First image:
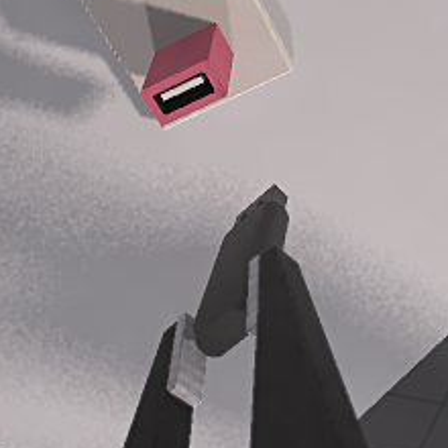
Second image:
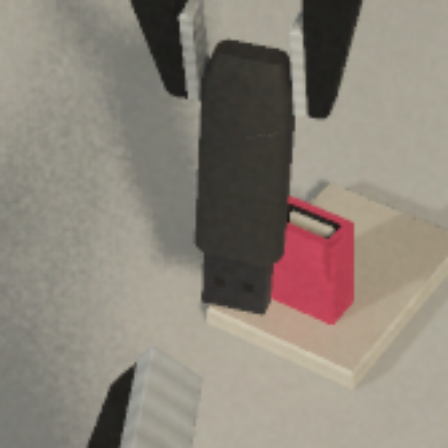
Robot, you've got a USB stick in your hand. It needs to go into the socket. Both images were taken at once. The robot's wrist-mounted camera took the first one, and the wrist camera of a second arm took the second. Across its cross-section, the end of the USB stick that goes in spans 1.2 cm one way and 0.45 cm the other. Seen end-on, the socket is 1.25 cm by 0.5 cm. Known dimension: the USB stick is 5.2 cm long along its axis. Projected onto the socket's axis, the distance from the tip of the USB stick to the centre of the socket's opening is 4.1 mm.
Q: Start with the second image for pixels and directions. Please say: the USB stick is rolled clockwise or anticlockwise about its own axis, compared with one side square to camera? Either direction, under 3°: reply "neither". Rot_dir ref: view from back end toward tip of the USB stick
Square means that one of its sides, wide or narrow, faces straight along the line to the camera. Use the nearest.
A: Clockwise
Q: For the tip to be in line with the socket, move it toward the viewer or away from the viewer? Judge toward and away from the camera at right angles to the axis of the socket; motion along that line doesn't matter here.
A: Away
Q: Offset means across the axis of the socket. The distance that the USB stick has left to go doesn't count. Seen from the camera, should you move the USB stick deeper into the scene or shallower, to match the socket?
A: Deeper
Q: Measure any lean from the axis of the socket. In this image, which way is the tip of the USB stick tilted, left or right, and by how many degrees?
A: Left, 5.6 degrees
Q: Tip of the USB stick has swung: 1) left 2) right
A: 1
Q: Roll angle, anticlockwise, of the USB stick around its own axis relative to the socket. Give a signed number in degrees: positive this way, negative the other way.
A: 17.7
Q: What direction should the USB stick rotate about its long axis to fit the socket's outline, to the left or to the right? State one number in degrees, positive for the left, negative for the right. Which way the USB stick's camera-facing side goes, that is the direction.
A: 17.7
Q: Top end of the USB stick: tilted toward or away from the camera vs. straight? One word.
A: away
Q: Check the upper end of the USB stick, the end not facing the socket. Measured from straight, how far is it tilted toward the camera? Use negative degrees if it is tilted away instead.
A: -7.8°
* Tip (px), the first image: (262, 207)
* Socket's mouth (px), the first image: (183, 93)
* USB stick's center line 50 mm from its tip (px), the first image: (229, 324)
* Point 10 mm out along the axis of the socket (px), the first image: (178, 115)
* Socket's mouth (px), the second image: (308, 221)
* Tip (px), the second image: (236, 302)
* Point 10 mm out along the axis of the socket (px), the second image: (308, 183)
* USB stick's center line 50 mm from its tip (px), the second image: (251, 64)
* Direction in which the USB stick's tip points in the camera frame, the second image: [-0.13, 0.82, 0.55]
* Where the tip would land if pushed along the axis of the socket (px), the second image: (237, 318)
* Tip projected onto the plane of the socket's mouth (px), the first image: (262, 197)
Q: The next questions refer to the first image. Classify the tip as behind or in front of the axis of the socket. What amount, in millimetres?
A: Behind, 22 mm
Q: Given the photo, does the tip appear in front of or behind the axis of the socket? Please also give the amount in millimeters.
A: Behind, 22 mm
